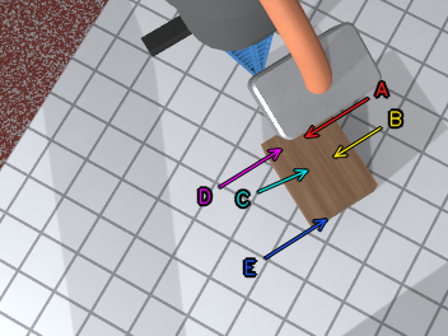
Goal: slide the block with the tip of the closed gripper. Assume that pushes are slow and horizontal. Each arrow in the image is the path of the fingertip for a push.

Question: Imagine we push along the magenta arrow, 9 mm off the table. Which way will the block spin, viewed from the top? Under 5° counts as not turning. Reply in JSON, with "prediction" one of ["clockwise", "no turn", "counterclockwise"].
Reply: {"prediction": "clockwise"}
